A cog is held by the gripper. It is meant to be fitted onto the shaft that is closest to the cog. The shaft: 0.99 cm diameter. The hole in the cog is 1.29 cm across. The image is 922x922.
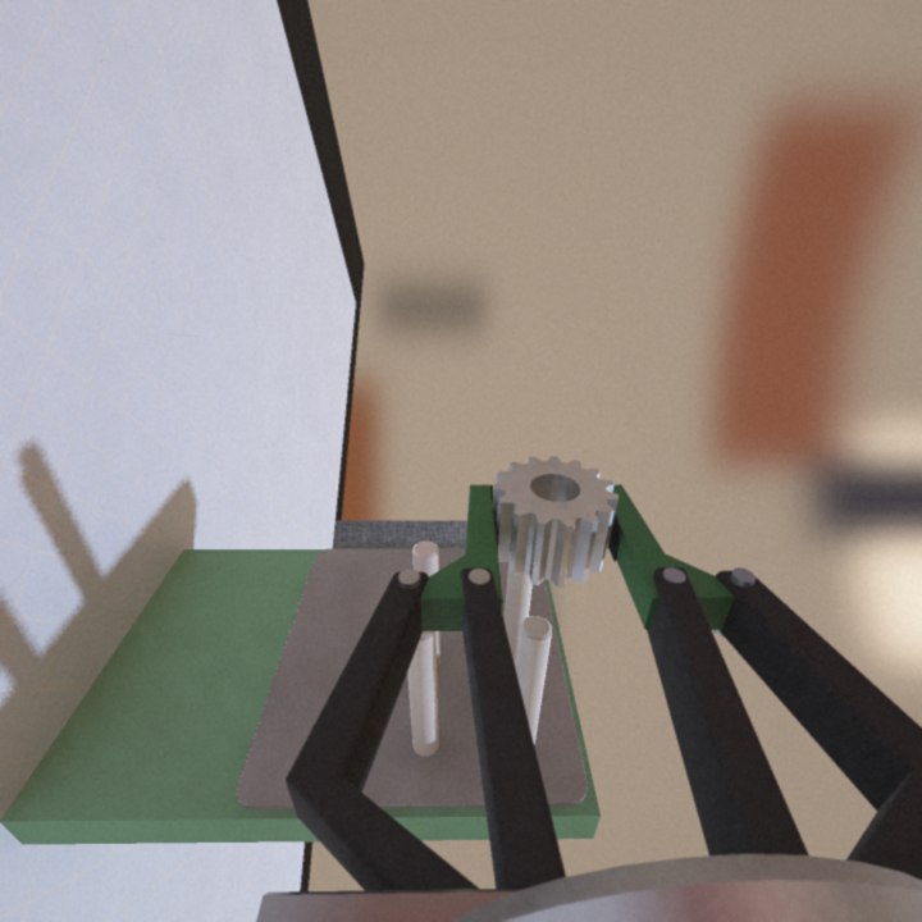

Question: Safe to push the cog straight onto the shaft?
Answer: Yes. It's lined up and straight, so push it straight on.

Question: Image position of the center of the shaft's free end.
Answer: [536, 626]

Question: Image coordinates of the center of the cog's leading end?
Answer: [547, 545]

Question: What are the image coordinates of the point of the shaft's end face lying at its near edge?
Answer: [535, 636]

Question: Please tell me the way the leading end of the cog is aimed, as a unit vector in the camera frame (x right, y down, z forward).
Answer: [-0.01, 0.85, 0.52]

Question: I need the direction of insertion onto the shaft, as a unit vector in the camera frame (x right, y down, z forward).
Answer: [-0.01, 0.85, 0.52]

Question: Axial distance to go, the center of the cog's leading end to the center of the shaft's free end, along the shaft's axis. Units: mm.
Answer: 34 mm

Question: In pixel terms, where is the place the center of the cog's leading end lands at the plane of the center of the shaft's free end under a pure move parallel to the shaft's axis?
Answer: [536, 627]
